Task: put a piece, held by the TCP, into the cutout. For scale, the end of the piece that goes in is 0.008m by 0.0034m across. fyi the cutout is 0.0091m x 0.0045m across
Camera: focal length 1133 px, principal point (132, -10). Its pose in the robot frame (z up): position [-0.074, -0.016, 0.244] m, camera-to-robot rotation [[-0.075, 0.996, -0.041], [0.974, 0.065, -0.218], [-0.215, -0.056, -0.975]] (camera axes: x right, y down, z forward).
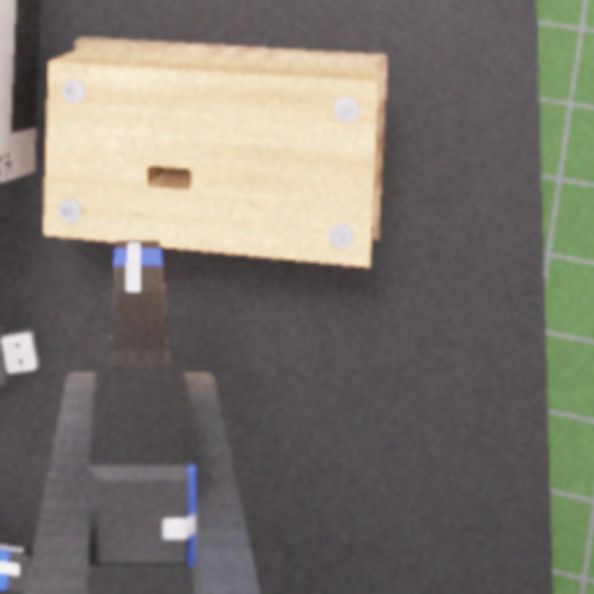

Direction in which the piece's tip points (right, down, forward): [0.00, -0.12, 0.99]
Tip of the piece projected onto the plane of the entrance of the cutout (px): (165, 213)
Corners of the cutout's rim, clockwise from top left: (147, 164), (192, 168), (191, 190), (146, 186)
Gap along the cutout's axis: 24.8 mm
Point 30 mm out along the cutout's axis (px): (136, 215)
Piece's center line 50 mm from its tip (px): (139, 377)
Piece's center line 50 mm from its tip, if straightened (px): (57, 351)
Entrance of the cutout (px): (169, 177)
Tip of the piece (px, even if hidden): (138, 248)
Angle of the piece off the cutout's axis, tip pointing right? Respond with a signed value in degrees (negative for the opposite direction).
-13
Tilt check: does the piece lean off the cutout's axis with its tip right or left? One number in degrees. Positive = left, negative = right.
13
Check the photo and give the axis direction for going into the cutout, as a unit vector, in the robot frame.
[-0.11, 0.00, -0.99]
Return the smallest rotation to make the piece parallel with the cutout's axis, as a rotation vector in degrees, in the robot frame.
[13, -3, -1]
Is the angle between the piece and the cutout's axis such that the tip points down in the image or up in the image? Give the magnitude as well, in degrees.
Up, 4°
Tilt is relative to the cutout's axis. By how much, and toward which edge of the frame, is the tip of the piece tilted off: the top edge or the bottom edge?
4° toward the top edge
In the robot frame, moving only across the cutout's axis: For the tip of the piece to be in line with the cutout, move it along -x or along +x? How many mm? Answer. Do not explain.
-x, 7.3 mm
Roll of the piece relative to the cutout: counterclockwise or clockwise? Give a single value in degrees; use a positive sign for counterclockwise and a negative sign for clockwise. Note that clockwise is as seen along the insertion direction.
2
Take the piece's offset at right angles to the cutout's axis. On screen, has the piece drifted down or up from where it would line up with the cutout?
Down
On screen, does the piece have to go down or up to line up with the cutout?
Up
